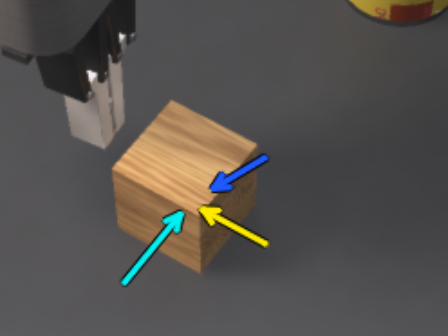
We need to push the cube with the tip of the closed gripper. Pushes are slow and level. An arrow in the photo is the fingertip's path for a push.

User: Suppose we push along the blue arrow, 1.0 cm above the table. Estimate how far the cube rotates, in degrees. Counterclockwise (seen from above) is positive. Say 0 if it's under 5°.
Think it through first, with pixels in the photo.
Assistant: The push goes from (265, 157) to (213, 188).
In the photo, it goes mostly left.
The center of mass is at (186, 186). Projected to the push's height, it's at (186, 205).
The push's line passes through the center of mass.
Pushing left, through the center of mass, slides it with almost no turn.
Answer: 0
